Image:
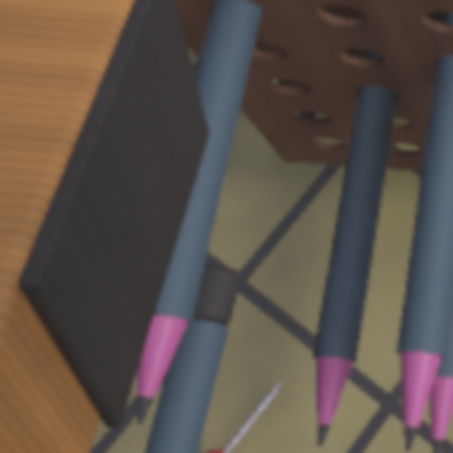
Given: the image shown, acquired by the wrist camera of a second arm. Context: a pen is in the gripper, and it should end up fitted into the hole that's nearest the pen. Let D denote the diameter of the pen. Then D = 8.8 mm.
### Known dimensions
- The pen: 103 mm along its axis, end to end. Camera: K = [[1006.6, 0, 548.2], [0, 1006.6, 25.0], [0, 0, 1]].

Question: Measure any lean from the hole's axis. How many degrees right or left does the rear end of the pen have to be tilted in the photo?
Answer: 2° right.

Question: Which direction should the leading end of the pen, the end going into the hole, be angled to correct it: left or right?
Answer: left
